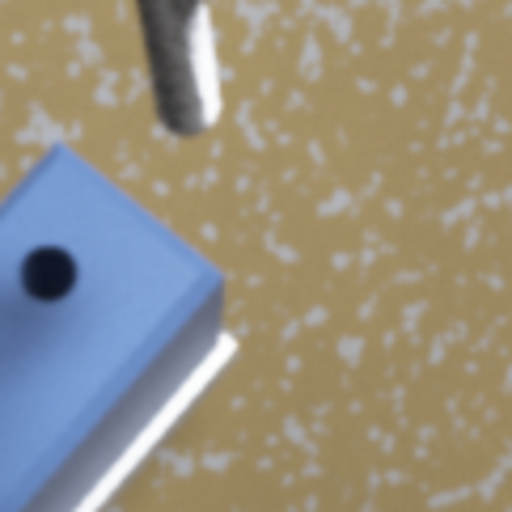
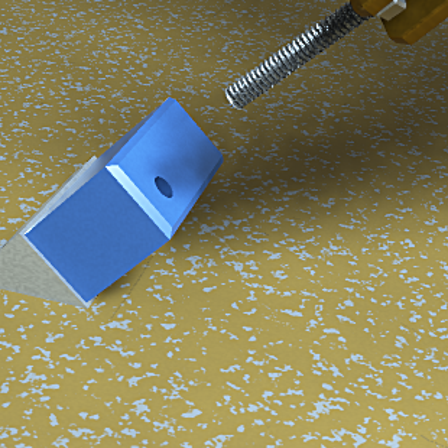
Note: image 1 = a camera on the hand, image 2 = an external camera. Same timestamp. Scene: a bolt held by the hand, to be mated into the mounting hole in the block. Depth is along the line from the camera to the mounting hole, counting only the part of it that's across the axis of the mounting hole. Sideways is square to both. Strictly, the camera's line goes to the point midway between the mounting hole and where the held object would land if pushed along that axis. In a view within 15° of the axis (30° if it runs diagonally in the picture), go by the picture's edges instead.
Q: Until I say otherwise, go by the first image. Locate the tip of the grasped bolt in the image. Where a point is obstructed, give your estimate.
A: [186, 109]
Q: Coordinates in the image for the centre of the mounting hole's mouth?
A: [48, 273]
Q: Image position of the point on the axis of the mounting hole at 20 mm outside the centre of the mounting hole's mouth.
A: [34, 206]
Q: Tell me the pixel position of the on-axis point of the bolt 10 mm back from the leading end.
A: [179, 59]
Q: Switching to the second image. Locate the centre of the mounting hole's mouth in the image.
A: [163, 187]
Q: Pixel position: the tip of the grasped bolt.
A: [232, 99]
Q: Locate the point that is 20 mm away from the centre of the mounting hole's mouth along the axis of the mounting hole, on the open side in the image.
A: [232, 132]
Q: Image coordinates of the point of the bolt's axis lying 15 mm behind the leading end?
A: [296, 54]
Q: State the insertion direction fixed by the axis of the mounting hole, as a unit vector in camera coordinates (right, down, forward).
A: [-0.69, 0.48, 0.55]
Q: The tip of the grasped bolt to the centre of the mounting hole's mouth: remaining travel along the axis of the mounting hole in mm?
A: 29.5 mm
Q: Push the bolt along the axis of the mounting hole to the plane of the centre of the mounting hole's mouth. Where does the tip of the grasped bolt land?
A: [126, 186]
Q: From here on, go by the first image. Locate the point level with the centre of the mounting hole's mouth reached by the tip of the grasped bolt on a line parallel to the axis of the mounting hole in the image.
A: [186, 220]
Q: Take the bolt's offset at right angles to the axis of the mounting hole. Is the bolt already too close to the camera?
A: No
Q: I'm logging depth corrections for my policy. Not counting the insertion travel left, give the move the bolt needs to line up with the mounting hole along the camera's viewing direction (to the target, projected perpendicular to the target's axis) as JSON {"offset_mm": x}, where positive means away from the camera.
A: {"offset_mm": -3.7}
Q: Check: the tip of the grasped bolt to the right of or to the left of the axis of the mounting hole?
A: Right
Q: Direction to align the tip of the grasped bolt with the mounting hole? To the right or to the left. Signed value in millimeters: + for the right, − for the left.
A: -13.0
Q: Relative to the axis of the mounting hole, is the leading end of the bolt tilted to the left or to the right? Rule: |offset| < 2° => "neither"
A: Right
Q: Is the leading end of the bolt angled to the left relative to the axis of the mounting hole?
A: No
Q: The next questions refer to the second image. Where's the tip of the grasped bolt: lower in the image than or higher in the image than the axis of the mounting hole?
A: Higher
